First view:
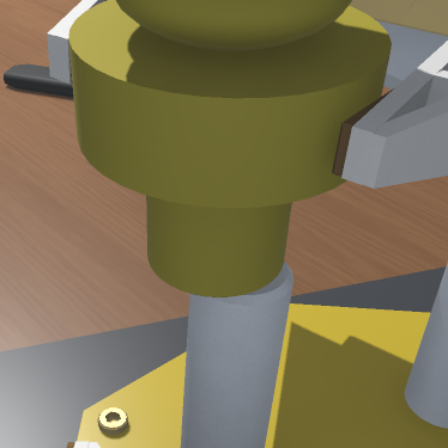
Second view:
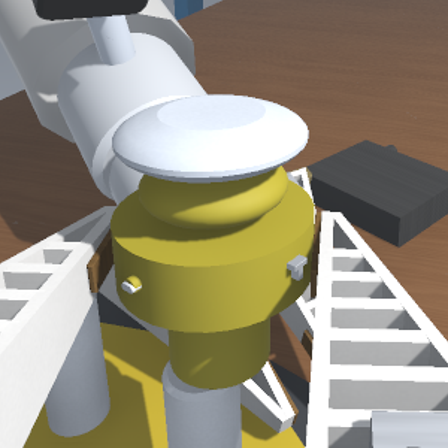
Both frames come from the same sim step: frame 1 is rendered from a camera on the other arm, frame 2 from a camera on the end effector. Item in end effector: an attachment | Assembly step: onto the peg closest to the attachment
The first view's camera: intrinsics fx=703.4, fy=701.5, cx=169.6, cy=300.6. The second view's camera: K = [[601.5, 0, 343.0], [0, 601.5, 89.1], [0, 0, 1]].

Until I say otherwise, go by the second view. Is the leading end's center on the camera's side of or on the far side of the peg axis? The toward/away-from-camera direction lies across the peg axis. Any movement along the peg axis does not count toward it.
Far side
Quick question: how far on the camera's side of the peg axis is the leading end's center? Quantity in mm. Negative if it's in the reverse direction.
-1.2
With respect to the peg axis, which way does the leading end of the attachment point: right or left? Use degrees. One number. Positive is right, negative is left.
-1
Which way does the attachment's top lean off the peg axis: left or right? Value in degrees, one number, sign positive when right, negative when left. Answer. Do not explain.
1
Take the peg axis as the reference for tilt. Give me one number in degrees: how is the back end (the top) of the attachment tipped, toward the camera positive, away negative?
-2°
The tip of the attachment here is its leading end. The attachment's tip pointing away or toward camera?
toward
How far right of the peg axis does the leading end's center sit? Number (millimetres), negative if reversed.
4.5
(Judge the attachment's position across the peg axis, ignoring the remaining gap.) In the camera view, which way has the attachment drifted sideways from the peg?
To the right
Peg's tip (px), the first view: (243,268)
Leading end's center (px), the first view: (215,255)
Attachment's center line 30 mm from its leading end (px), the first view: (225,77)
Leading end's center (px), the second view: (220,352)
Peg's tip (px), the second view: (201,366)
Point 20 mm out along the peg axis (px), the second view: (196,293)
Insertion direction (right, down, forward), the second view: [-0.03, 0.94, 0.34]
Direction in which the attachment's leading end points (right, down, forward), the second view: [-0.03, 0.95, 0.30]
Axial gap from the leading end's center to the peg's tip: 2.0 mm
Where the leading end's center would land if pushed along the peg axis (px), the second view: (221,359)
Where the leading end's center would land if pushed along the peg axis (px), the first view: (214,264)
